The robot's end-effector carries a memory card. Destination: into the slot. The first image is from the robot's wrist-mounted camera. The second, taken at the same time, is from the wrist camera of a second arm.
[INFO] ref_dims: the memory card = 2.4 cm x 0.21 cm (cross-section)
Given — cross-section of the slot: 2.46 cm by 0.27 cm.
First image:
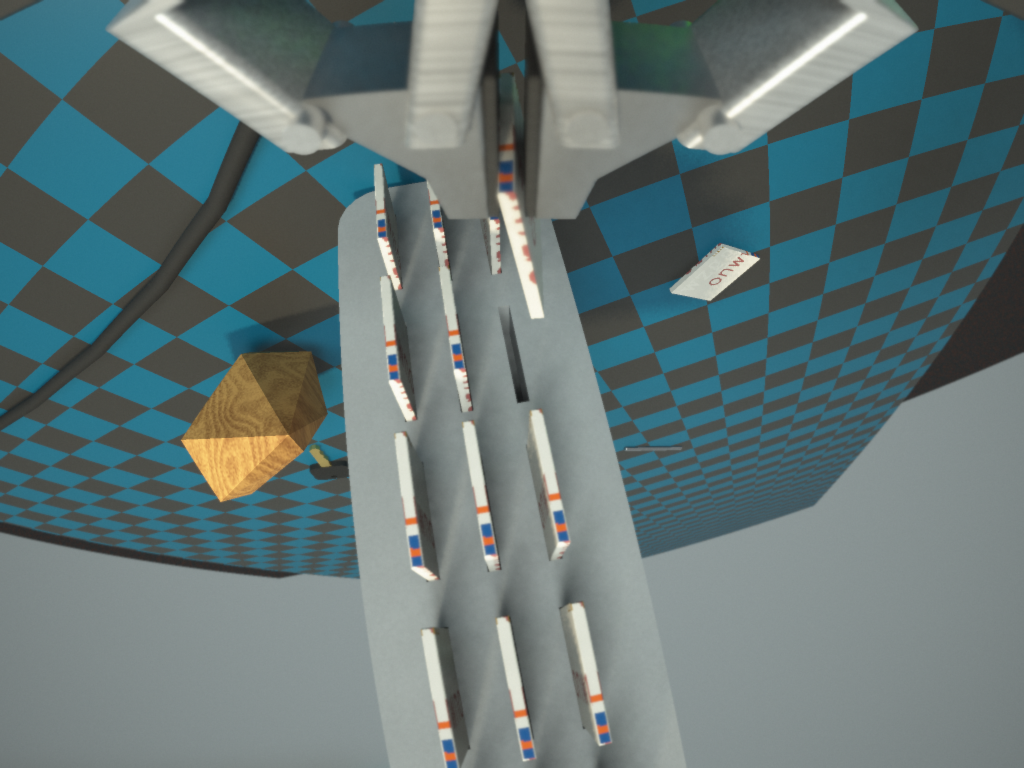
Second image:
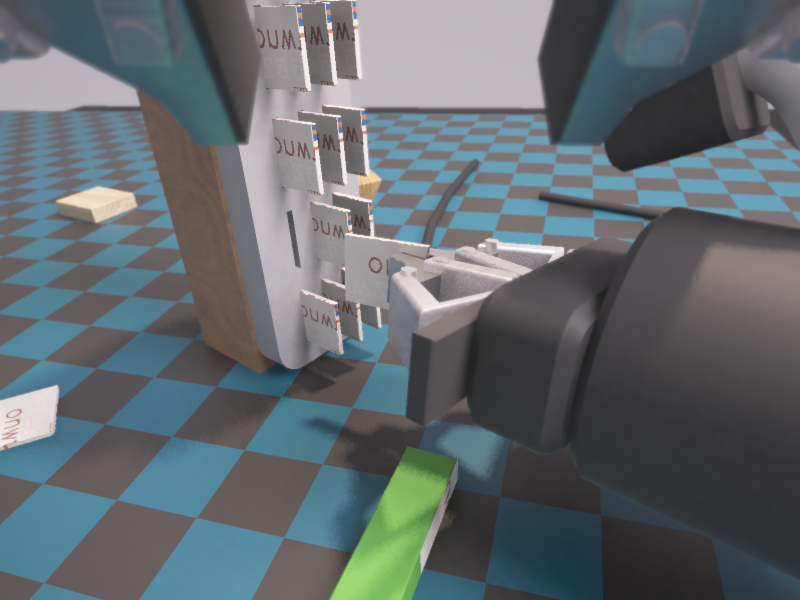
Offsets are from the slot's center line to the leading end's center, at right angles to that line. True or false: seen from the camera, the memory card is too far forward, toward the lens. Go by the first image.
False
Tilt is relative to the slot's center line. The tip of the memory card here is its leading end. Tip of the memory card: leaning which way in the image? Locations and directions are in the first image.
Right
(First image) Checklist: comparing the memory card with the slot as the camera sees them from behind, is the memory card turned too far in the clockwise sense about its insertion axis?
Yes
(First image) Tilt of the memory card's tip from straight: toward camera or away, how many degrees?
Away, 4°
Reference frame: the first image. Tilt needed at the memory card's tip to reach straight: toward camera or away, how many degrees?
Toward, 4°
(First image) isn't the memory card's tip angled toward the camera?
no
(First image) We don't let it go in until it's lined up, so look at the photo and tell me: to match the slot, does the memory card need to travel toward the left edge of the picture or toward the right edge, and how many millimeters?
Toward the left edge, 3.9 mm
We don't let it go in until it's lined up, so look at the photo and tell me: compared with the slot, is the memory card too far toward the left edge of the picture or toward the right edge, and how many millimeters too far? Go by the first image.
Toward the right edge, 3.9 mm
